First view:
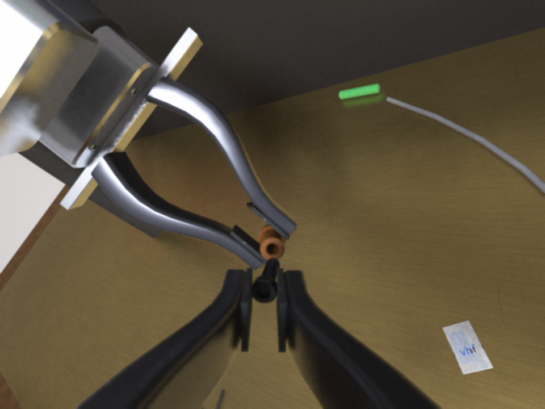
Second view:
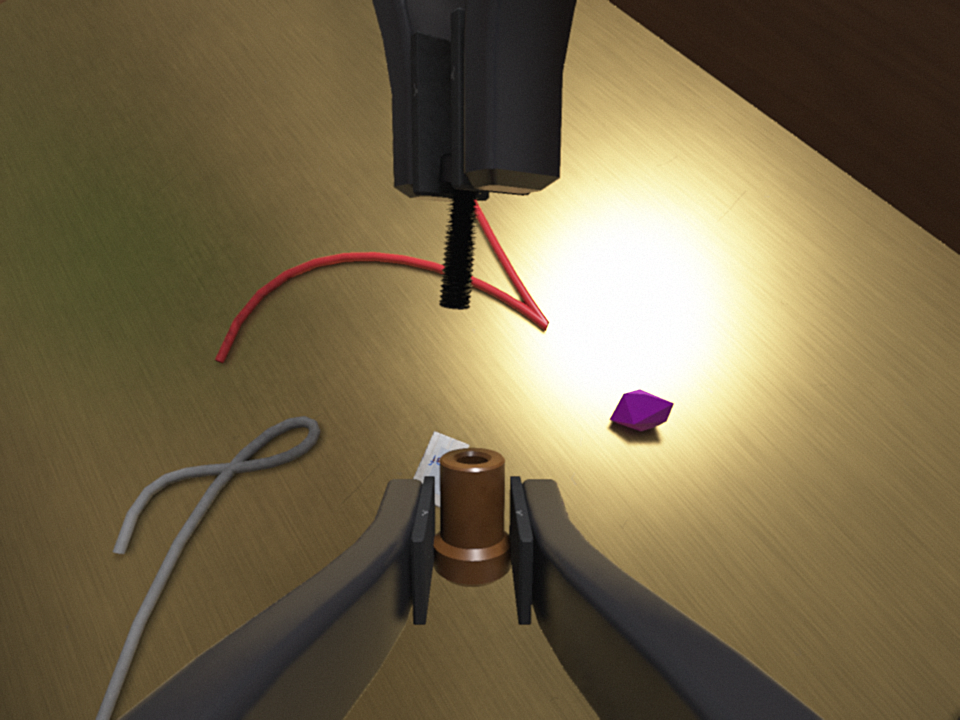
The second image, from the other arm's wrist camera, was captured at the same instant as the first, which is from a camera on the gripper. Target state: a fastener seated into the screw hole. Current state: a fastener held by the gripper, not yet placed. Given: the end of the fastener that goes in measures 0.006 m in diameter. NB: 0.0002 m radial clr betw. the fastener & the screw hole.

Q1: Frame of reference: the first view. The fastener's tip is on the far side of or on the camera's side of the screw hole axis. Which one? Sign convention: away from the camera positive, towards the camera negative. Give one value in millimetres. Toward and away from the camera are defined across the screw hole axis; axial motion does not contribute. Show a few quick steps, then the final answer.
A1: The first view: leading end at (273, 263), screw hole at (272, 249)
The second view: leading end at (454, 306), screw hole at (472, 457)
Let g be the gap along the axis, d the offset away from the first view's camera, and s the offset to the right in the first view
s ≈ 0.0 mm
In the first view it looks 6.1 mm out along the axis: 0.34 g + 0.94 d = 6.1
In the second view it looks 27.4 mm out along the axis: 0.94 g + 0.23 d + 0.25 s = 27.4
Solving: g = 30.2 mm, d = -4.4 mm
Final answer: -4.4
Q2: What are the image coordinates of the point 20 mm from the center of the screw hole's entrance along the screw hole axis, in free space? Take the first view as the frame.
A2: (273, 264)
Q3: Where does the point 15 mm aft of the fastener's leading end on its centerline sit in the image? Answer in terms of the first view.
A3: (268, 278)
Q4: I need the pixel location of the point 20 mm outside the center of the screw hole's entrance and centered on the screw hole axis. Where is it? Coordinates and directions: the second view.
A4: (472, 358)
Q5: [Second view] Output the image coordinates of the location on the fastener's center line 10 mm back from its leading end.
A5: (459, 251)
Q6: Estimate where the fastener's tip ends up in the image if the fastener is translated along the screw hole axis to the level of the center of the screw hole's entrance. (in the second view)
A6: (455, 462)
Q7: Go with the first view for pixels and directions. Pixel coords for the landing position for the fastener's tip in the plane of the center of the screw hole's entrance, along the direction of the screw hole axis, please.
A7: (272, 241)
